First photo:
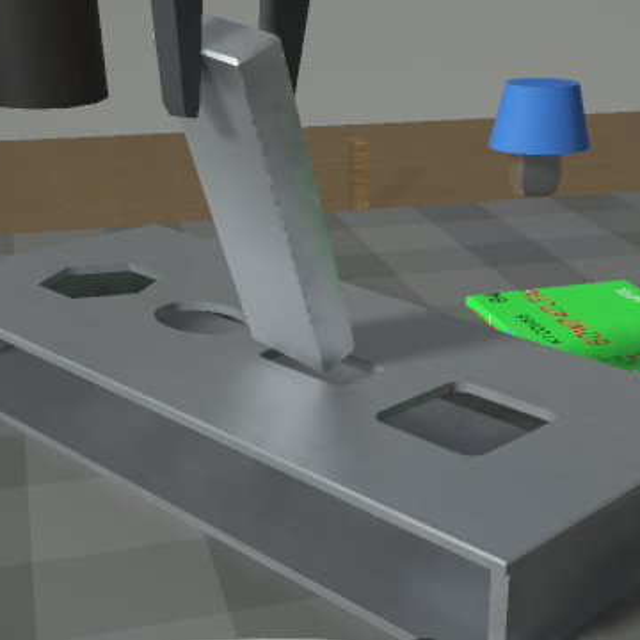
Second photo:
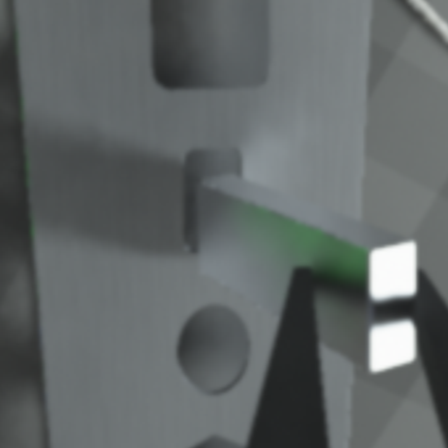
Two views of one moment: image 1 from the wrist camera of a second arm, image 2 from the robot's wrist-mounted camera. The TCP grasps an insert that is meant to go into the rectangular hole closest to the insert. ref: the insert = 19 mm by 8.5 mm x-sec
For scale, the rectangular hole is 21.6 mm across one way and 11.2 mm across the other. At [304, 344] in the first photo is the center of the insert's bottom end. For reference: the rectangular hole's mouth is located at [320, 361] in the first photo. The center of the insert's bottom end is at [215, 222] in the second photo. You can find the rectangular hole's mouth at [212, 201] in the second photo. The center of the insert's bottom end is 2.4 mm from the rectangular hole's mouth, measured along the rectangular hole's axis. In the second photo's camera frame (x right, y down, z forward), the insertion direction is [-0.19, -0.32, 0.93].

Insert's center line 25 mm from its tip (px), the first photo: [269, 225]
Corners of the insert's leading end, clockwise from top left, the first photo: [256, 338], [284, 316], [353, 349], [325, 373]
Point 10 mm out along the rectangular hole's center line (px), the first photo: [318, 307]
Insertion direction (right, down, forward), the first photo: [-0.01, 0.86, 0.50]
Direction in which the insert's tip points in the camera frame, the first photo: [0.14, 0.64, 0.76]
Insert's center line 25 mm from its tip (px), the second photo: [280, 253]
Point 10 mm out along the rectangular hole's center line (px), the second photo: [218, 218]
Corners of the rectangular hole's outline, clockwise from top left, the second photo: [183, 150], [240, 148], [240, 249], [185, 252]
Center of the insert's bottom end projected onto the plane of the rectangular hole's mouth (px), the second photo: [214, 218]
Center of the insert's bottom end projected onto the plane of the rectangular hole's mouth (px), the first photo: [304, 356]

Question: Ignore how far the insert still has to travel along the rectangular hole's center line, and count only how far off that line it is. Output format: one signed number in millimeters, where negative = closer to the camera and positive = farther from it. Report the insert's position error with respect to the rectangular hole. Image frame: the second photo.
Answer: 3.7

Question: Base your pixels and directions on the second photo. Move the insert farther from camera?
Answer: No

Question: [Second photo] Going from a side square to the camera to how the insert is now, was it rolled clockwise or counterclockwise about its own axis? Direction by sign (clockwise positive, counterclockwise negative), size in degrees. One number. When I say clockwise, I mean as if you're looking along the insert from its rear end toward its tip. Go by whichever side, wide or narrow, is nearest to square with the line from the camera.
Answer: -32

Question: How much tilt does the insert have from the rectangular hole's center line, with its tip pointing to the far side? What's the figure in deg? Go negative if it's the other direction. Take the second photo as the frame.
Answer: +1

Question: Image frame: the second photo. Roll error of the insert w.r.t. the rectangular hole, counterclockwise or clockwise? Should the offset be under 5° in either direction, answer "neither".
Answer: neither

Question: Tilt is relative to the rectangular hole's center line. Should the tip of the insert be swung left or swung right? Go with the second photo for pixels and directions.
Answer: It should be swung right.

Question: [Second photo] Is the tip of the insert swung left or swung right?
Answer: It's swung left.

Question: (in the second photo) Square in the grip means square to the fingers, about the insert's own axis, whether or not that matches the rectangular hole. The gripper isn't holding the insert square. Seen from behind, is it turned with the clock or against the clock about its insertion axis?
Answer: It's turned against the clock.

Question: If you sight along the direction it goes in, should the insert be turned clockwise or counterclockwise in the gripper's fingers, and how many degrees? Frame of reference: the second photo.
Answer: Clockwise, 3 degrees

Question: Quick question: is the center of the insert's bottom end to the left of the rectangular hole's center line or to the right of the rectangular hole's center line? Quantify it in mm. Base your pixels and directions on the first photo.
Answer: 2.8 mm left

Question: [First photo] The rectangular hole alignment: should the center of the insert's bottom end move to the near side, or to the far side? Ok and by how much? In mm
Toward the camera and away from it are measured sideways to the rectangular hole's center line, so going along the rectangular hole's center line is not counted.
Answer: 2.5 mm to the near side
